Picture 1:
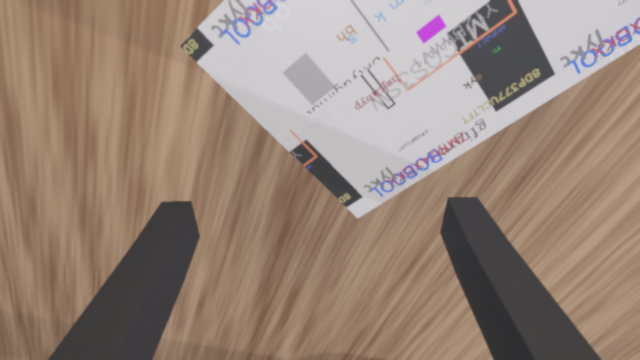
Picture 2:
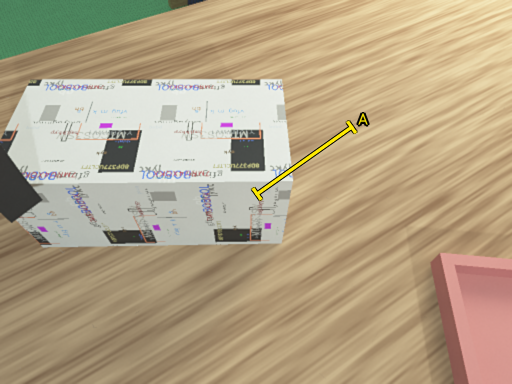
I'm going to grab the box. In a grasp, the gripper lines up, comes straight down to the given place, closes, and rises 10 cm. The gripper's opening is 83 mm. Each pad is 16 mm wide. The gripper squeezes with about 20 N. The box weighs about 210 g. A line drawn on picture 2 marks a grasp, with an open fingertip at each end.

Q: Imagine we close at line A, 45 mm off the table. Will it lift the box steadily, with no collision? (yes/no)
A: no
